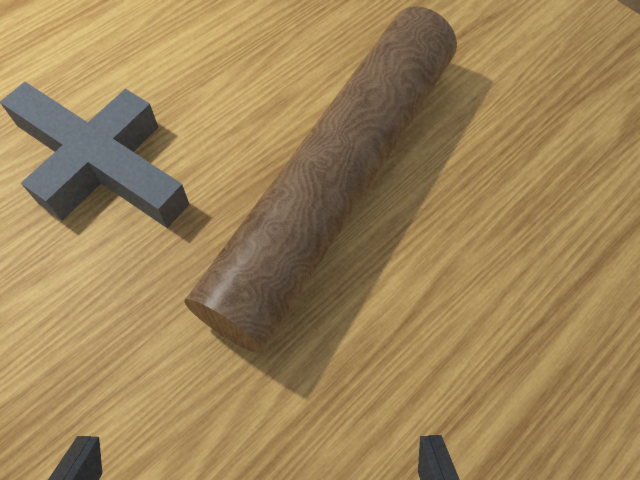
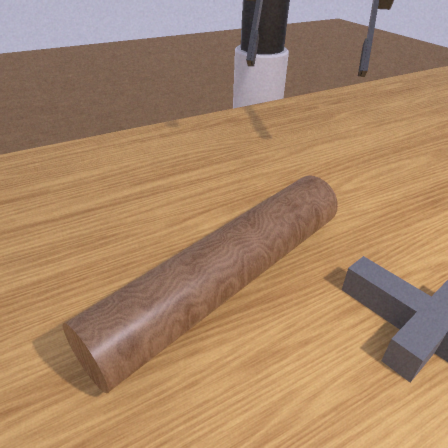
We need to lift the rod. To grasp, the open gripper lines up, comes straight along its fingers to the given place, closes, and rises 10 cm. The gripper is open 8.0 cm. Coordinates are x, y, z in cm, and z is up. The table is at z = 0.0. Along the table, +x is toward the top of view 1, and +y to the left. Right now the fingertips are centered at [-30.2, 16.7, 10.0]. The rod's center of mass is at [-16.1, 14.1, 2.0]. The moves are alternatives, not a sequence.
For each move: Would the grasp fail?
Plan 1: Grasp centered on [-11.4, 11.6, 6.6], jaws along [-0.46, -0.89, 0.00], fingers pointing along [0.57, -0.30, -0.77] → Yes
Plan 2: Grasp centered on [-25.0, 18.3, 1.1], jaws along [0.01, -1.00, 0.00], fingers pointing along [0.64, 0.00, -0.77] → Yes
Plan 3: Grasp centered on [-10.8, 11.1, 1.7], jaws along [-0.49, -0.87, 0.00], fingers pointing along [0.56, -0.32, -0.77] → No
